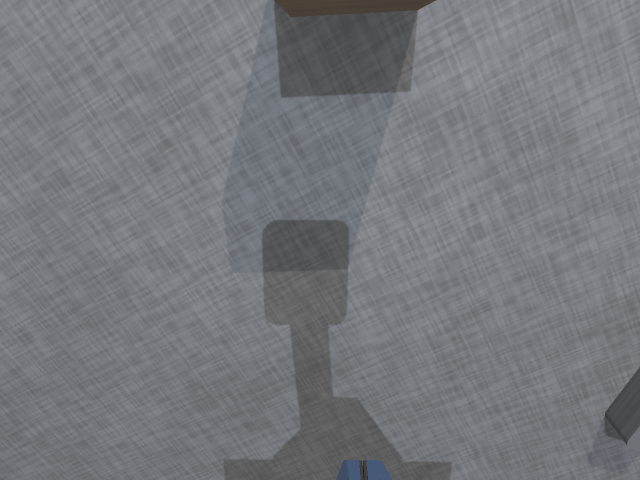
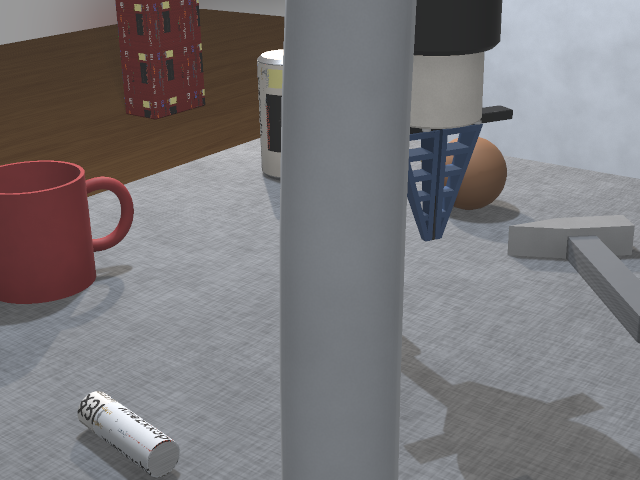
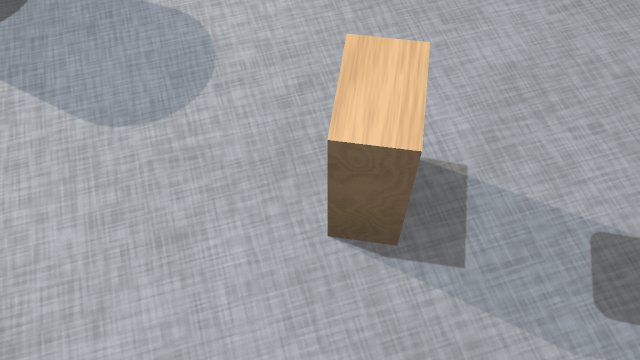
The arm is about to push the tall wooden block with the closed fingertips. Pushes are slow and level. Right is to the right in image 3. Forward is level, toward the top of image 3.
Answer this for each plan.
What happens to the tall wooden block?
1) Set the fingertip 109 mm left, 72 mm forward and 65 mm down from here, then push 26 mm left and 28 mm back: It slides along with almost no turn.
